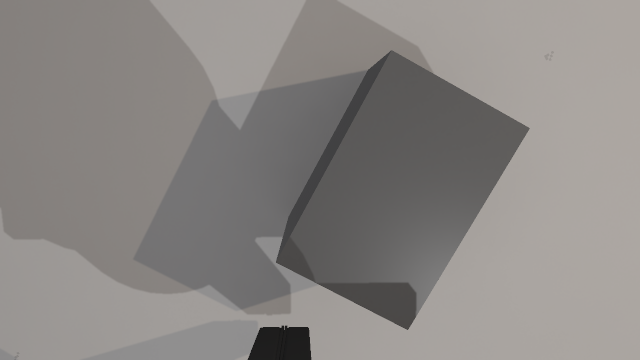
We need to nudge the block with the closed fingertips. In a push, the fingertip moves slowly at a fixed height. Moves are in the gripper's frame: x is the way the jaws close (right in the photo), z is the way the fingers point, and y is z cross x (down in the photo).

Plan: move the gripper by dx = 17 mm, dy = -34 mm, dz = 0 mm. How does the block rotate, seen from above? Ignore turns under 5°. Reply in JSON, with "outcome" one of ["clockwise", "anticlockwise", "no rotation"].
{"outcome": "no rotation"}

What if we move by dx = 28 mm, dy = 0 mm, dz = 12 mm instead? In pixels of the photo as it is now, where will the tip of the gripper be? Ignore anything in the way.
(376, 321)

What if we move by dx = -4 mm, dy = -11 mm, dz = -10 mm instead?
(267, 322)
